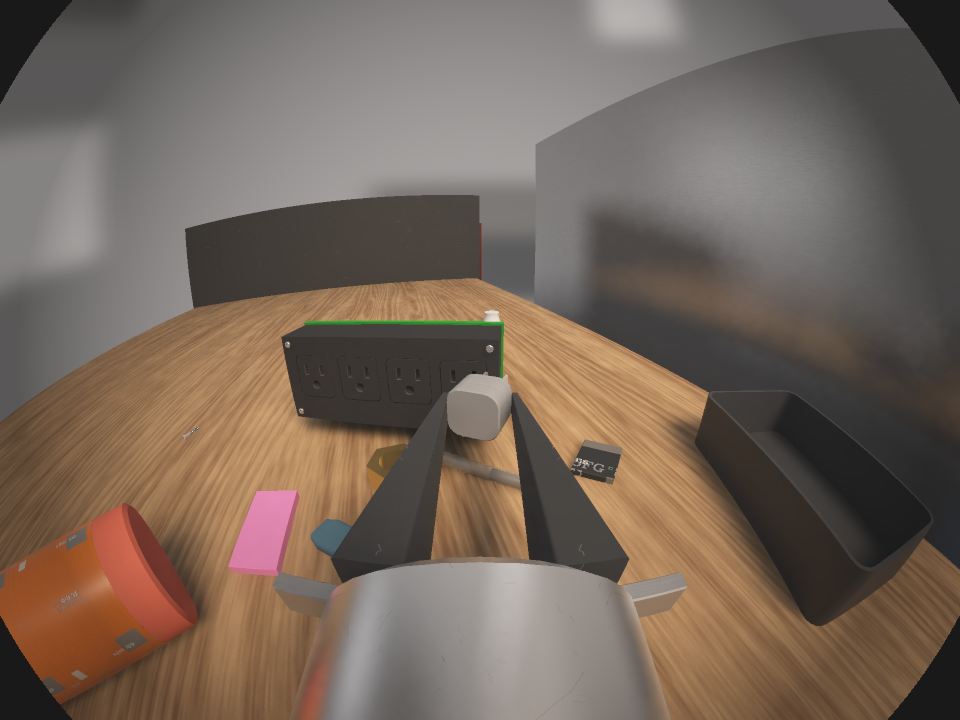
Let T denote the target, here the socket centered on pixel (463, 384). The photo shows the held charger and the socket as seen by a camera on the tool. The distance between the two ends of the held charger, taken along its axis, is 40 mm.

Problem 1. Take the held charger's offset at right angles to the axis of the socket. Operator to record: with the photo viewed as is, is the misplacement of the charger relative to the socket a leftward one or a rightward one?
Rightward
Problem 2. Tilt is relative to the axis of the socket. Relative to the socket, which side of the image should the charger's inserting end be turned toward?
Left
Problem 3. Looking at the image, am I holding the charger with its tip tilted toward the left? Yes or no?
No
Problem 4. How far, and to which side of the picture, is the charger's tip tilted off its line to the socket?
15° to the right
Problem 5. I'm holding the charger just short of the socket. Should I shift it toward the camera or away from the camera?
I should shift it away from the camera.
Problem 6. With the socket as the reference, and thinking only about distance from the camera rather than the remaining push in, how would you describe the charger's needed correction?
Further from the camera
